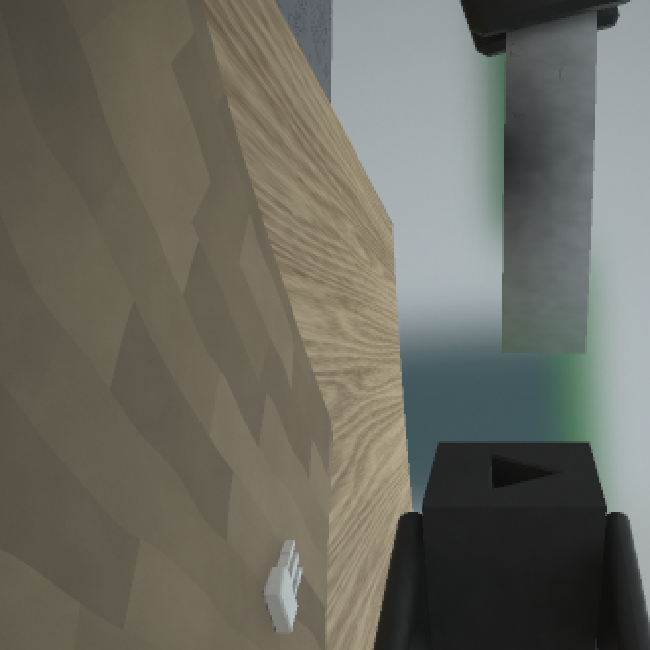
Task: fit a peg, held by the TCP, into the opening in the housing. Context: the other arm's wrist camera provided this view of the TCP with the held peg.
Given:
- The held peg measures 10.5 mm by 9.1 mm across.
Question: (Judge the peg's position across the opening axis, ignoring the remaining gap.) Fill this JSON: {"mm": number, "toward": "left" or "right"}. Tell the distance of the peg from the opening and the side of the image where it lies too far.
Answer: {"mm": 3.8, "toward": "right"}
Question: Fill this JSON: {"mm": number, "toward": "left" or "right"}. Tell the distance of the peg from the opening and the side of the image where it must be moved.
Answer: {"mm": 3.8, "toward": "left"}
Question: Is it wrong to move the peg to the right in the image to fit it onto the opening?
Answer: Yes
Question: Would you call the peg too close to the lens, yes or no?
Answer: Yes
